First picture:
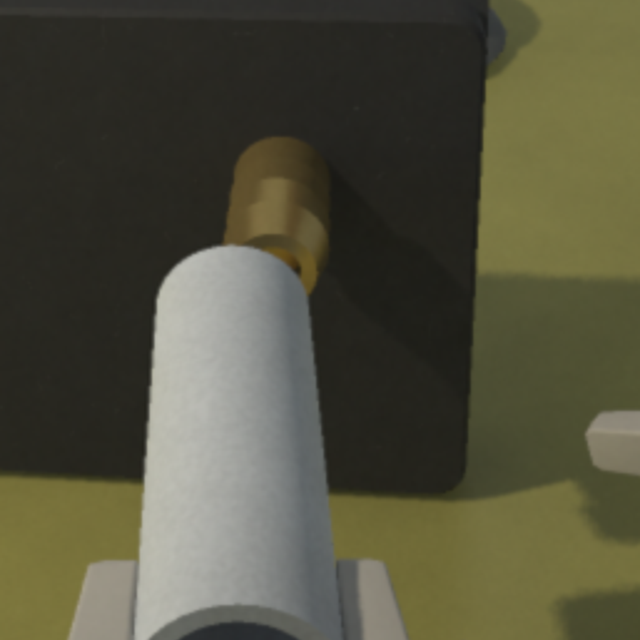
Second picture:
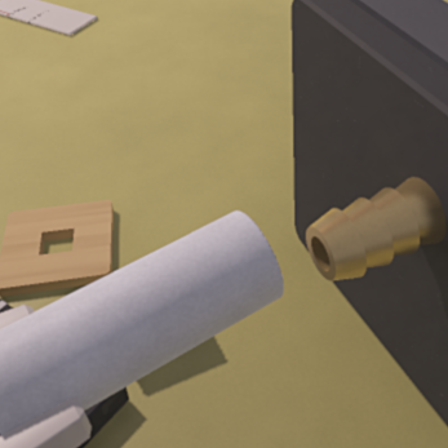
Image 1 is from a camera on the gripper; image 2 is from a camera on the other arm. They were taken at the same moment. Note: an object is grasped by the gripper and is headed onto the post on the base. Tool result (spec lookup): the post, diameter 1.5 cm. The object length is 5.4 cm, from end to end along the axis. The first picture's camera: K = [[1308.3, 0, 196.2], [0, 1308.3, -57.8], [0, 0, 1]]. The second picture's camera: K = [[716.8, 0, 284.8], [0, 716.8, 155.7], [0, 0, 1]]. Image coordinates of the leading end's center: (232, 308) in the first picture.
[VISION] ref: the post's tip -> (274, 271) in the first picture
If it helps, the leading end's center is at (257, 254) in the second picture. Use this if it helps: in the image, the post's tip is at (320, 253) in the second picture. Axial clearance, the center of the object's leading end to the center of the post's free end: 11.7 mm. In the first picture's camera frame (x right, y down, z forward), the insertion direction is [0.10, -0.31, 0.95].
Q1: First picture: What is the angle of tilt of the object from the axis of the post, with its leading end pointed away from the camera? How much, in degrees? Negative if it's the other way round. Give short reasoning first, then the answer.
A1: If it were straight, the object would be seen about 34° from end-on
It's seen about 37° from end-on
Its rear end leans 37 - 34 = 3° further from the camera, so its leading end points nearer to the camera
So: -3

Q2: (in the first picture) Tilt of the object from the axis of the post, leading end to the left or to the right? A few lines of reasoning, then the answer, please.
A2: Leading end at (232, 308)
30 mm back along its center line: (235, 483)
If it were straight, that would be at (210, 470)
The difference has a component of 26.1 px to the right
At about 9.42 px/mm, that's 26.1 / 9.42 = 2.8 mm
Its rear end leans asin(2.8 / 30) = 5° that way, so its leading end points to the left
So: left

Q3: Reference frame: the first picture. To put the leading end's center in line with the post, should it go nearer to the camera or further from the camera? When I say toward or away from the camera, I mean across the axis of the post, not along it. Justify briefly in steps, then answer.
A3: The first picture: leading end at (232, 308), post at (274, 271)
The second picture: leading end at (257, 254), post at (320, 253)
Let g be the gap along the axis, d the offset away from the first picture's camera, and s the offset to the right in the first picture
s ≈ -4.9 mm
In the first picture it looks 5.2 mm out along the axis: 0.53 g + 0.85 d + 0.02 s = 5.2
In the second picture it looks 11.6 mm out along the axis: 0.93 g + 0.3 d - 0.2 s = 11.6
Solving: g = 11.8 mm, d = -1.1 mm
So: further

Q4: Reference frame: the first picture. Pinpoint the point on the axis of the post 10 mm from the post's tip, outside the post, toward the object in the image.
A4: (270, 313)

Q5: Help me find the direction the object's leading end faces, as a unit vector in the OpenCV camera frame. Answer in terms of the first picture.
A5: [0.01, -0.36, 0.93]

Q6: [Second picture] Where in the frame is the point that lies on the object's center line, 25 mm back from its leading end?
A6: (144, 315)

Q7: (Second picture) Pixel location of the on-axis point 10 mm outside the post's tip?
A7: (276, 272)

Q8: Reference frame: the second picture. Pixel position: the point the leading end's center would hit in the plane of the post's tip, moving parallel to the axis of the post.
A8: (308, 233)

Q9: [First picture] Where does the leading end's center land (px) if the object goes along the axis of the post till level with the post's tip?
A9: (239, 259)

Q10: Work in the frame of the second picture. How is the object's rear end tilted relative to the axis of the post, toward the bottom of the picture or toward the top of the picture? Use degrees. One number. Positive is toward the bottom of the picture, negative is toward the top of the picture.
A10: 6

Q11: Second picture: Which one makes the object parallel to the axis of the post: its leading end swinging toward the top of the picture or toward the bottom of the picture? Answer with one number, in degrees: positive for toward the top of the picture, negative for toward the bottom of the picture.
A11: -6
